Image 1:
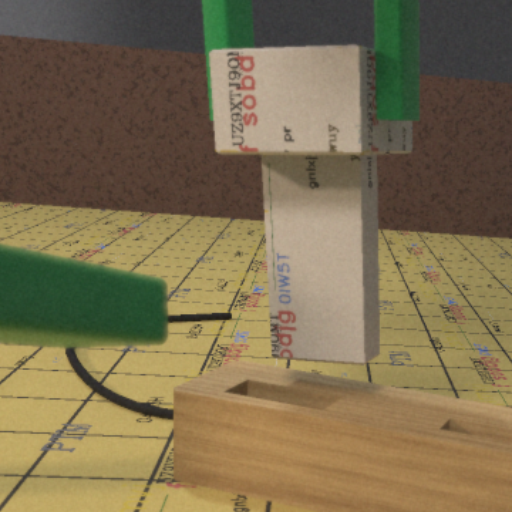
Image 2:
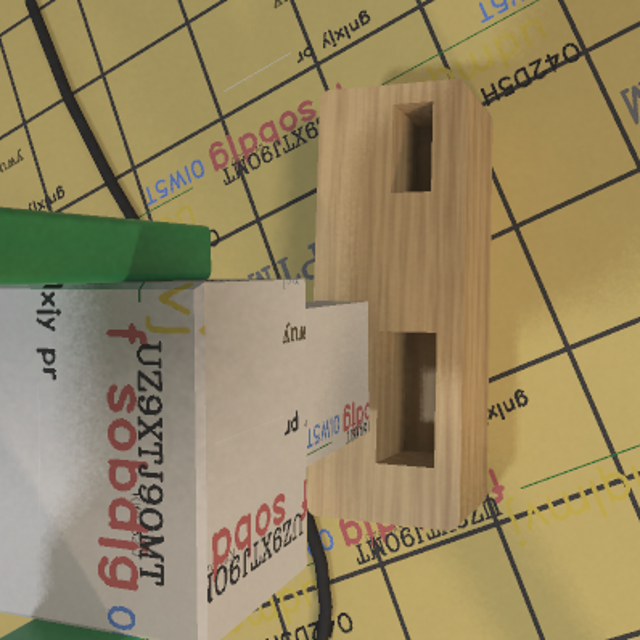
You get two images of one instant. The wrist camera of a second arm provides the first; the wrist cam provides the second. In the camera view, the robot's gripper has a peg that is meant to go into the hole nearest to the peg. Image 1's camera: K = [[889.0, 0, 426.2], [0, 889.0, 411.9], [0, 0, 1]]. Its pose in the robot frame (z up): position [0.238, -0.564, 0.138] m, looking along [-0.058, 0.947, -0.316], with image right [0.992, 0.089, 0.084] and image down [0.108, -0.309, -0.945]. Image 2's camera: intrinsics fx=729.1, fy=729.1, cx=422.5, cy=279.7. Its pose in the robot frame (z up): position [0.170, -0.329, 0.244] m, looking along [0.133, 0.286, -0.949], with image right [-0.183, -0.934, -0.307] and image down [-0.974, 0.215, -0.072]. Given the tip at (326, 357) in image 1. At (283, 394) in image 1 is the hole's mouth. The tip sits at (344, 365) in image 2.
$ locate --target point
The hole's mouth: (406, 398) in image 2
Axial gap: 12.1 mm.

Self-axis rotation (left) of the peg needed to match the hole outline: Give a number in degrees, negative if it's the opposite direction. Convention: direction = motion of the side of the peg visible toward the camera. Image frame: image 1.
0
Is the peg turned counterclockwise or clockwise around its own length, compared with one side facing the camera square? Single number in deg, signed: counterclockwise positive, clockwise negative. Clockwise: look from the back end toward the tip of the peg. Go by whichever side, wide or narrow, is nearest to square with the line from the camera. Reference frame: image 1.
-24
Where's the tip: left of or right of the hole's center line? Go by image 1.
right
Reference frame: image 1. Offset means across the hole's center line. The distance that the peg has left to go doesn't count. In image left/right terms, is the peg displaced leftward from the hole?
No
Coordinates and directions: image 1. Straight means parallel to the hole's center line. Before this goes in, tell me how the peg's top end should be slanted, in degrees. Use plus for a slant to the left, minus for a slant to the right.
-5°
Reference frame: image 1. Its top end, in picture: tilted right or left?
left
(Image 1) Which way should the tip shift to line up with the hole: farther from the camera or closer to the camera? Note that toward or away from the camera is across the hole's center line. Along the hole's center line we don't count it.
closer
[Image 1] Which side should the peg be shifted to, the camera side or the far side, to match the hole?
The camera side, 9.7 mm.
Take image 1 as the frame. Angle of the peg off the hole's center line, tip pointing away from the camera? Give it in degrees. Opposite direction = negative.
-2
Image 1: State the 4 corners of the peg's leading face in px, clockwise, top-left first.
(276, 358), (292, 350), (376, 357), (362, 365)
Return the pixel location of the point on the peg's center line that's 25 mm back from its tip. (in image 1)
(324, 292)
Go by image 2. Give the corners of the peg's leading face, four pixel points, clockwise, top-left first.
(322, 304), (365, 305), (366, 426), (323, 423)
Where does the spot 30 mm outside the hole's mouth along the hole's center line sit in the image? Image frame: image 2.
(368, 407)
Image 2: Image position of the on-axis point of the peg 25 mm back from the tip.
(304, 377)
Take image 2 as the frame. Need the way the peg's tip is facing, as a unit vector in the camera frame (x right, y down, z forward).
[0.31, -0.02, 0.95]
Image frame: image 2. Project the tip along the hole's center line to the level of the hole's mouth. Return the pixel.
(360, 363)
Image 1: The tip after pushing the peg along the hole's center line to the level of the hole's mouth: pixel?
(324, 388)
